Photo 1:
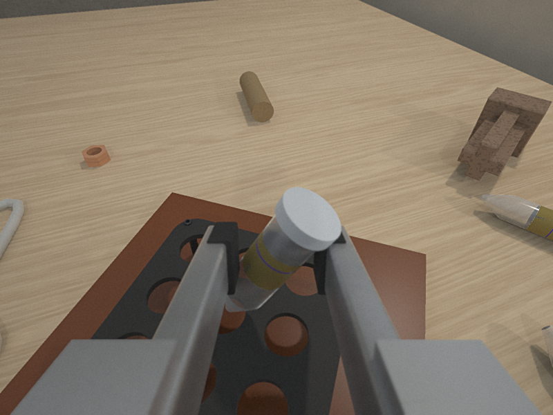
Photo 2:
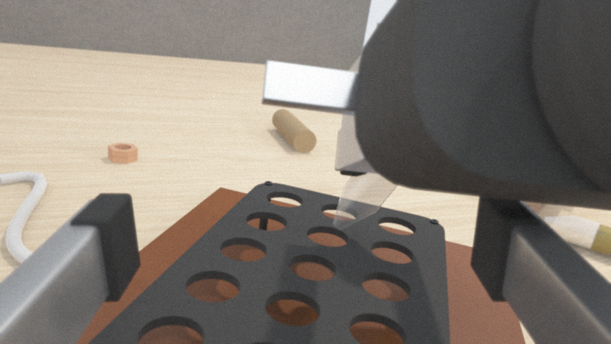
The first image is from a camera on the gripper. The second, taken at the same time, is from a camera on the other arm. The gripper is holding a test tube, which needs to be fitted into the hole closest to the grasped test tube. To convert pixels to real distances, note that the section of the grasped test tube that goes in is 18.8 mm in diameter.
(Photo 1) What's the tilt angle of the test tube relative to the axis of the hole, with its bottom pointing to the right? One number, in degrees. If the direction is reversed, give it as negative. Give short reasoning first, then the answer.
Bottom at [230, 307]
50 mm back along its center line: [285, 243]
If it were straight, that would be at [215, 233]
The difference has a component of 66.6 px to the right
At about 2.85 px/mm, that's 66.6 / 2.85 = 23.4 mm
Its upper end leans asin(23.4 / 50) = 28° that way, so its bottom points to the left
Answer: -28
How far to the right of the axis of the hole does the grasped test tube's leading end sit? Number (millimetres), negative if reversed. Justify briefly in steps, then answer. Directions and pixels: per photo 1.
Bottom at [230, 307], hole at [224, 313]
Gap along the axis ≈ 5.2 mm
Pushed straight in, it lands at [231, 313]
Its miss has a component of 7.1 px to the right
Scale that way ≈ 2.22 px/mm
Offset = 7.1 / 2.22 = 3.2 mm
Answer: 3.2
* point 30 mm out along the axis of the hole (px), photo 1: [215, 275]
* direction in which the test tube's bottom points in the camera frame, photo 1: [-0.48, 0.64, 0.60]
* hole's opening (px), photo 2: [327, 236]
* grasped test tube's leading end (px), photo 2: [336, 226]
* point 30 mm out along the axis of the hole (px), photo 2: [338, 175]
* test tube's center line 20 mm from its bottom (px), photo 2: [363, 193]
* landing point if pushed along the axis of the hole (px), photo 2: [334, 236]
